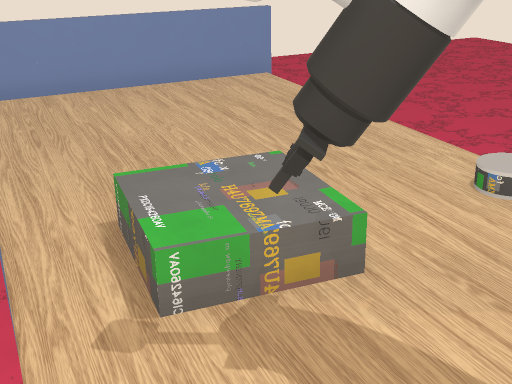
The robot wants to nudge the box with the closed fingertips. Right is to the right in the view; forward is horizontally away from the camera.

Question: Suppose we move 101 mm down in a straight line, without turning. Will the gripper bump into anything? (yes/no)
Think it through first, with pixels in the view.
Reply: Path of the gripper's tip: (274, 187) to (275, 296)
Height above the table: 122 mm to 21 mm
Nothing is in the way.
Answer: no
